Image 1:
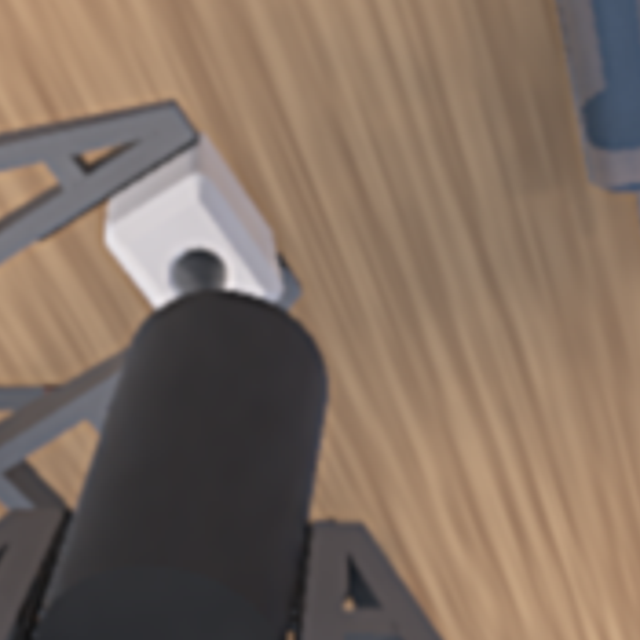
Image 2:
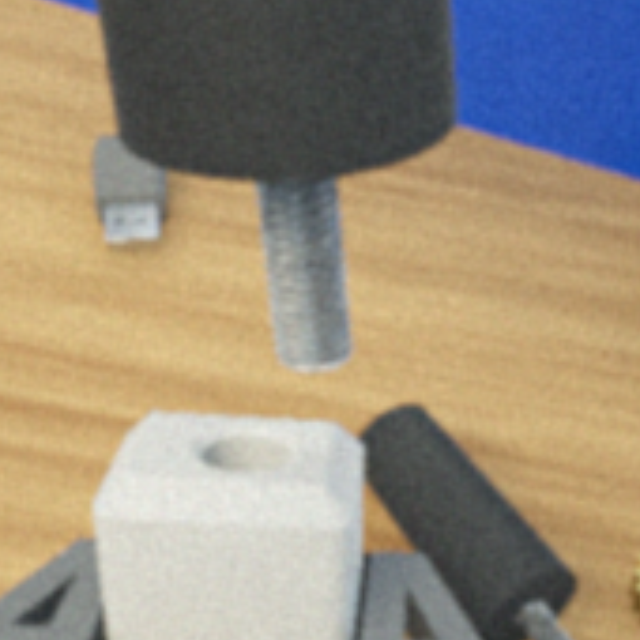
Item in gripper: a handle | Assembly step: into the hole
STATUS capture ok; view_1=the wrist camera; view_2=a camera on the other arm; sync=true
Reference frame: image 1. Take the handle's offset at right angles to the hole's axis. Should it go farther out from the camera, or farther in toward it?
Farther in toward the camera, 3.3 mm.
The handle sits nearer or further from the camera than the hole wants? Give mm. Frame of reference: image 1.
Further, 3.3 mm.
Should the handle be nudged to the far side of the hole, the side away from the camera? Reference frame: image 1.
No
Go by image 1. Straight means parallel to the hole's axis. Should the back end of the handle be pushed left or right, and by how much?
Right, 8°
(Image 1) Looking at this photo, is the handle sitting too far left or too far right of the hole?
It's sitting too far right.
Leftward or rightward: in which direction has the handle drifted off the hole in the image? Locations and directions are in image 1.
Rightward
